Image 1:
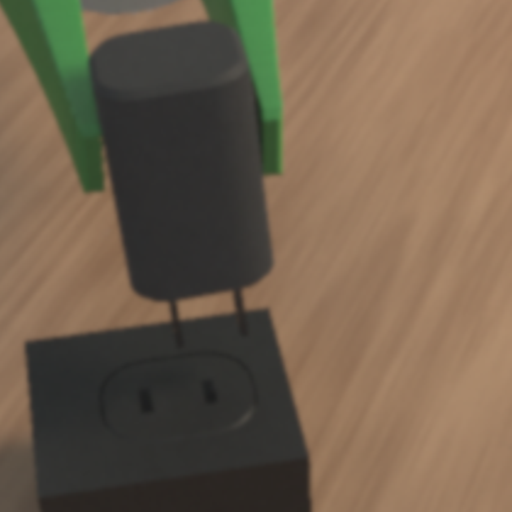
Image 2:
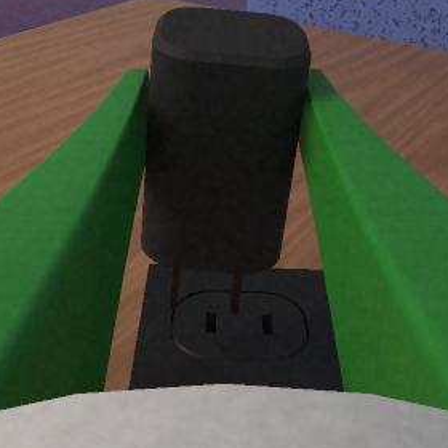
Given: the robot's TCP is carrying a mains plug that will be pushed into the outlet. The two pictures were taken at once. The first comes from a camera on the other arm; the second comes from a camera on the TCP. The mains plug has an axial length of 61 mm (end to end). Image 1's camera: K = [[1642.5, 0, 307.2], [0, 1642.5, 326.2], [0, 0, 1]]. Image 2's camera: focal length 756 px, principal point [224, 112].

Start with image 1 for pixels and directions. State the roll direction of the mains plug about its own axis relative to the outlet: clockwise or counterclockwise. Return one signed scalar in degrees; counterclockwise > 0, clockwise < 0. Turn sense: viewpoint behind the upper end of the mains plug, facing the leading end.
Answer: 0
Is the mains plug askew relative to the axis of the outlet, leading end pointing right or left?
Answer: right
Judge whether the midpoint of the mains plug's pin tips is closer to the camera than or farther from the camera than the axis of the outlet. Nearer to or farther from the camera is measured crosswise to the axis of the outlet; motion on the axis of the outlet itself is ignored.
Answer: farther
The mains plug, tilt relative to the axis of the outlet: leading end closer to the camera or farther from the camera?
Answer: closer
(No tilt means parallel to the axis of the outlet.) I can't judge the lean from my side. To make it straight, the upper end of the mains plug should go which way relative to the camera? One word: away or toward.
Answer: toward
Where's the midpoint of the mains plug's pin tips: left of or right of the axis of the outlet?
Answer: right
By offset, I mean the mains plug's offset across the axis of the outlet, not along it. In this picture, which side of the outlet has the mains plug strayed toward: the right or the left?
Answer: It has strayed toward the right.
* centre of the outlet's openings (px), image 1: [177, 396]
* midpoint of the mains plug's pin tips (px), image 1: [210, 333]
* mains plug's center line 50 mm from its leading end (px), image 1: [175, 110]
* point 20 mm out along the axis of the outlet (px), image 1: [169, 317]
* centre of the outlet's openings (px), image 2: [239, 323]
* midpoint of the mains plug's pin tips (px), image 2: [204, 302]
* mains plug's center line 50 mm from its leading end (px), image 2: [226, 87]
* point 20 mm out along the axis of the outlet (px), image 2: [243, 246]
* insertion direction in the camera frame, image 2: [-0.04, 0.93, 0.37]
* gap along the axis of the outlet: 9.7 mm
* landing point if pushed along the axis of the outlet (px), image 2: [202, 339]
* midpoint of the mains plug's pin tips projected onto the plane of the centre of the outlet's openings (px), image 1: [213, 371]
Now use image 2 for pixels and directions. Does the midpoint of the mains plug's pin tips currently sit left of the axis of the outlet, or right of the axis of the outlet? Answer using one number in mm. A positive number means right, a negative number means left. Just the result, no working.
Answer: -7.9
